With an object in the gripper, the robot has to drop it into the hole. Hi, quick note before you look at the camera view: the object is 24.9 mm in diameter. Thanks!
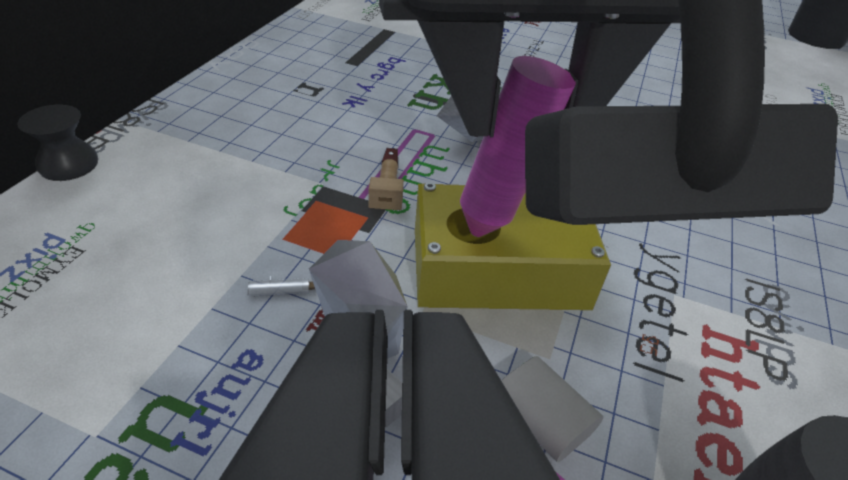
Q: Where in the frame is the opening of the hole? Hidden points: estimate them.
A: (473, 225)
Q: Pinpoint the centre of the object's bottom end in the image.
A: (476, 232)
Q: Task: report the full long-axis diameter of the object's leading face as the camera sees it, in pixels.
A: 12 px
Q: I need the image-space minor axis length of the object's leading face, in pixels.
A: 7 px
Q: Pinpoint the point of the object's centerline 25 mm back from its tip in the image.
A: (494, 189)
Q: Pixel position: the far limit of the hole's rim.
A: (476, 208)
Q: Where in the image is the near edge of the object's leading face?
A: (475, 236)
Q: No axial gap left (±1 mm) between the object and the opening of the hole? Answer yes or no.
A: yes
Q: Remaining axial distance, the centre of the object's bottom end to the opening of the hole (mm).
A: 0.7 mm
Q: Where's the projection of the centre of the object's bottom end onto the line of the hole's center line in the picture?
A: (473, 224)
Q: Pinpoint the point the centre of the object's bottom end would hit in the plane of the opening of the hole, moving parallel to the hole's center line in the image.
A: (476, 233)
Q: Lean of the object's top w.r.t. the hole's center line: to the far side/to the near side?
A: far side
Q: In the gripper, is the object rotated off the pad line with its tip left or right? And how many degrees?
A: left, 11°
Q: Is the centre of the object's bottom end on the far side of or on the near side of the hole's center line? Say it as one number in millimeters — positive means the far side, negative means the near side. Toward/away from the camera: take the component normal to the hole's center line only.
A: -5.7
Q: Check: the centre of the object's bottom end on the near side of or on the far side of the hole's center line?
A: near side
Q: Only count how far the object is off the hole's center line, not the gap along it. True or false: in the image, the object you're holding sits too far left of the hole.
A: False
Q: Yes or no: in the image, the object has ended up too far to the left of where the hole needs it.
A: No
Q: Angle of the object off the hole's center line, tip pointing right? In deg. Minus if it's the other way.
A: -10
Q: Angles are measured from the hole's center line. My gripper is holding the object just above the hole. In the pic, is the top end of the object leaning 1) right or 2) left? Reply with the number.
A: 1
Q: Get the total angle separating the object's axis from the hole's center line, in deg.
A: 11°
